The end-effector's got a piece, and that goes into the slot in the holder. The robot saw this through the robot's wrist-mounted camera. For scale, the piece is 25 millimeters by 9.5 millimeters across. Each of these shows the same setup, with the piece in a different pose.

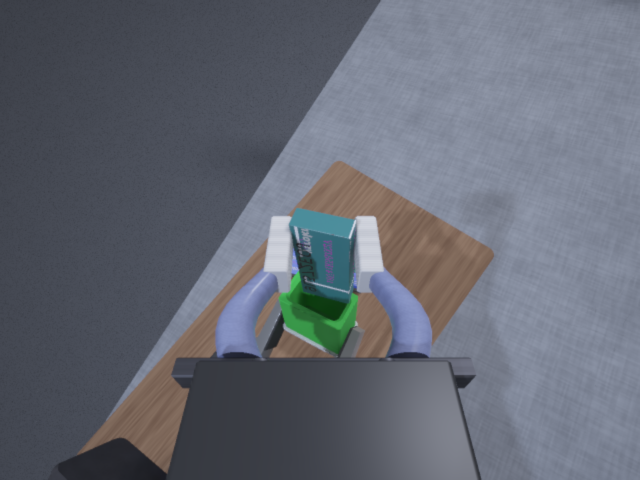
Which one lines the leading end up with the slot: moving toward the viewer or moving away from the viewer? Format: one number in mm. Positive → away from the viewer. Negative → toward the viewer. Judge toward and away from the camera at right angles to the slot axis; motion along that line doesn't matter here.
1.2
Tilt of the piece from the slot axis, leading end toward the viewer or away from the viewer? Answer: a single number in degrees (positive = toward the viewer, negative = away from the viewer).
-3
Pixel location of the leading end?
[328, 290]
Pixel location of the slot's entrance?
[318, 297]

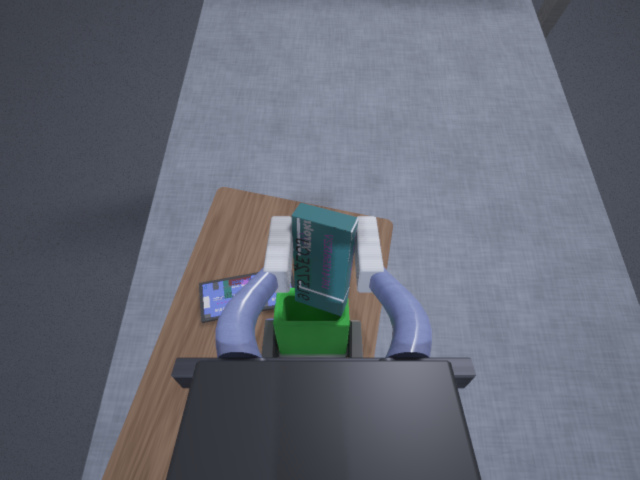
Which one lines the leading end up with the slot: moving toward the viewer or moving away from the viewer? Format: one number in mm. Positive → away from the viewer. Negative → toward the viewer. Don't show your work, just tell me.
1.3
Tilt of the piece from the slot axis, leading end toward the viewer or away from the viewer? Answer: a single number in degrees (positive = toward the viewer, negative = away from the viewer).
4
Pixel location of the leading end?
[321, 301]
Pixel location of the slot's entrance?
[311, 305]

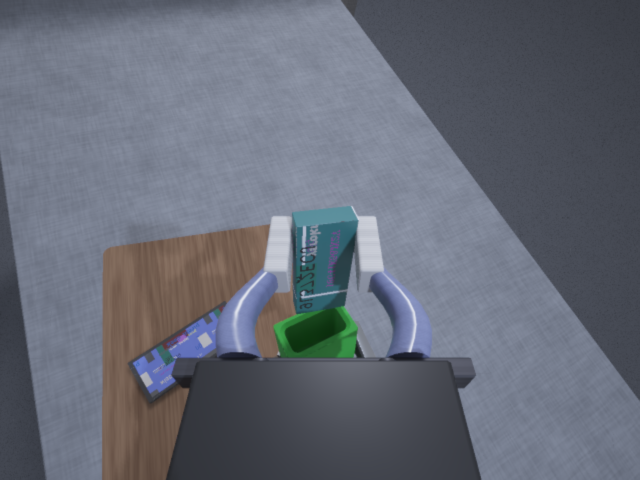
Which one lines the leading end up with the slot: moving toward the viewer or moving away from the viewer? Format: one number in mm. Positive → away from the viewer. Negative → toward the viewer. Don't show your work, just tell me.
-7.2
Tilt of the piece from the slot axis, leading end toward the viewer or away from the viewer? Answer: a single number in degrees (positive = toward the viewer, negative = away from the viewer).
5
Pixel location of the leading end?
[318, 302]
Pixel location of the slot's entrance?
[315, 327]

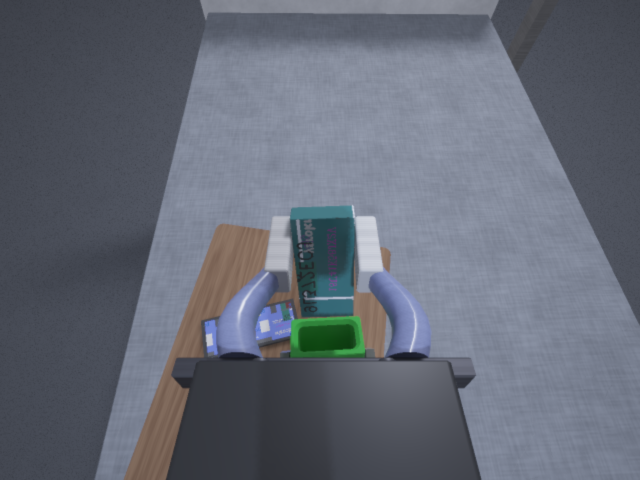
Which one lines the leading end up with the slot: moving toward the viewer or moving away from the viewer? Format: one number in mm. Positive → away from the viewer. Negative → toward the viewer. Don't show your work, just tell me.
-0.5
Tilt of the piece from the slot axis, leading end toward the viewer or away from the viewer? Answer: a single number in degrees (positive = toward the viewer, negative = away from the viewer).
7
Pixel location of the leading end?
[327, 309]
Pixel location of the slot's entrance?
[326, 335]

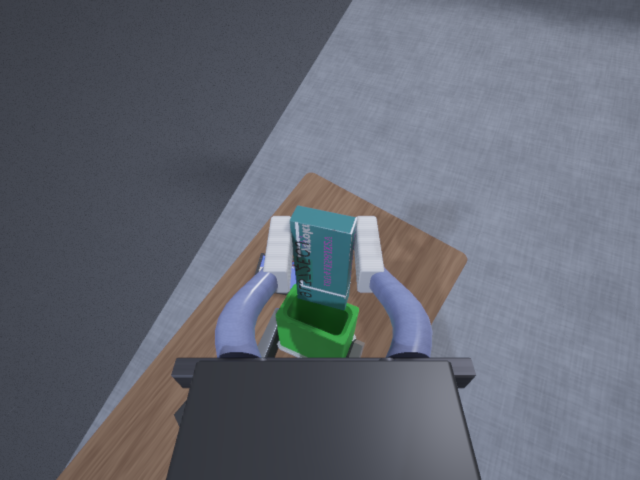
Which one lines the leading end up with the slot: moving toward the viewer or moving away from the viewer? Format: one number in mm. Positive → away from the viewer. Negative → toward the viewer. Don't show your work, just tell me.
-5.1
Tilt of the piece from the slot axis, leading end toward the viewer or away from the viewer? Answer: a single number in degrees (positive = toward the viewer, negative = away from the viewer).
1
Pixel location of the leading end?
[323, 296]
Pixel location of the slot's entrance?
[317, 311]
